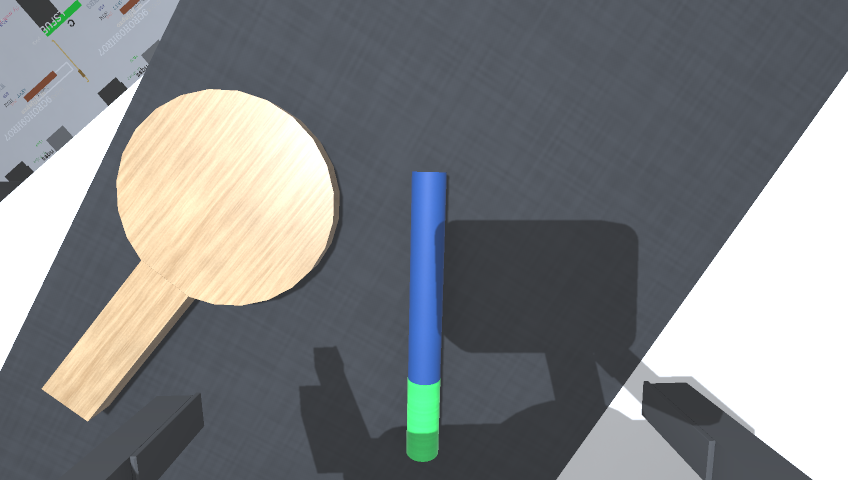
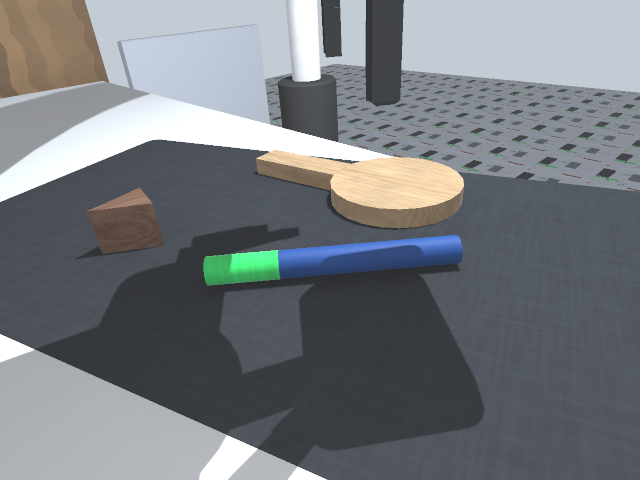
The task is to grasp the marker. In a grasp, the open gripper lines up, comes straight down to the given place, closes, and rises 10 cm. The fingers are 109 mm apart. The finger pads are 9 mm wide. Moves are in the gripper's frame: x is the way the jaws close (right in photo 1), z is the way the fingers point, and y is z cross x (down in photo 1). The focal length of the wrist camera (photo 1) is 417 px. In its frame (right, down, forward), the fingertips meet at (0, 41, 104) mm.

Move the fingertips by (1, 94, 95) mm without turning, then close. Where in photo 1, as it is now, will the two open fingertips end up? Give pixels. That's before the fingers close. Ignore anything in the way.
(320, 478) and (535, 472)

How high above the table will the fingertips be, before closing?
10 mm

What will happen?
The fingers miss it, and close on air.

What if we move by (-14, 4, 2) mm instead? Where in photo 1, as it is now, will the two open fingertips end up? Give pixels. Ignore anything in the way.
(154, 419) and (581, 408)
